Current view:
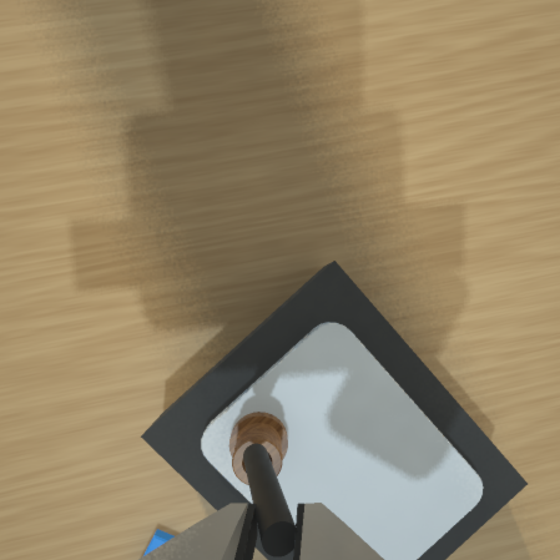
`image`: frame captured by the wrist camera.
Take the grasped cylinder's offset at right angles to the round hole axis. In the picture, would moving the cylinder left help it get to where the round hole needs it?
No
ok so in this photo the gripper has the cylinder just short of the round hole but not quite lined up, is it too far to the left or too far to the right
too far to the left
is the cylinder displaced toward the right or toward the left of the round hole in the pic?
toward the left
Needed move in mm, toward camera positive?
-5 mm
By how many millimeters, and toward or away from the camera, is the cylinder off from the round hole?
5 mm toward the camera.
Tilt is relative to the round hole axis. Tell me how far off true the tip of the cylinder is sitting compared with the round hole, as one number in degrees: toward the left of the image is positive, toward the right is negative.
8°
